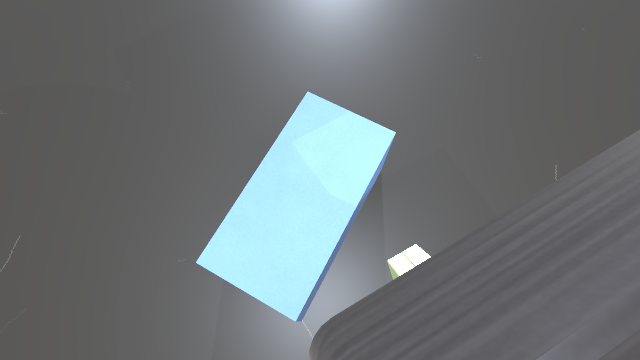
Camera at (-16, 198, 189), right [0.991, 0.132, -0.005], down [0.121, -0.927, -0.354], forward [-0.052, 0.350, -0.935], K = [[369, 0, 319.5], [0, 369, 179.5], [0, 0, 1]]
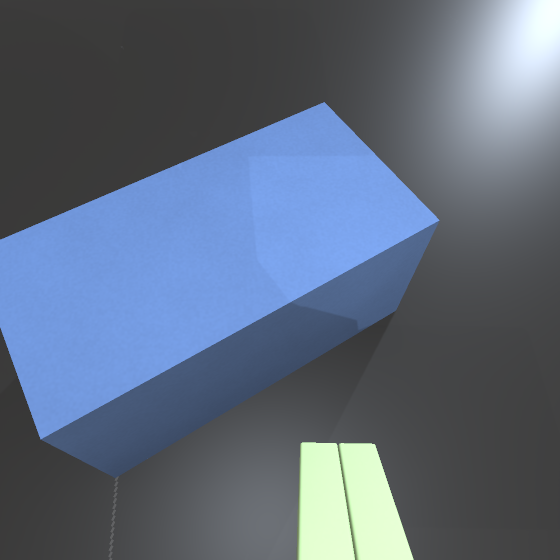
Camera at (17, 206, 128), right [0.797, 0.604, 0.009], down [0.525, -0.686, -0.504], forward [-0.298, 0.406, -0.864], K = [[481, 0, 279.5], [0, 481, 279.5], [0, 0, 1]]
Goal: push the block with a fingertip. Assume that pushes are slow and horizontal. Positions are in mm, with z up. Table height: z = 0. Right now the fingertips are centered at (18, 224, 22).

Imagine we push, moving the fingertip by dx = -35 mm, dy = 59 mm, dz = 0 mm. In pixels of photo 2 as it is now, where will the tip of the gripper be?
(349, 216)

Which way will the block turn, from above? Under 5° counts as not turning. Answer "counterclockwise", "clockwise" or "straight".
counterclockwise
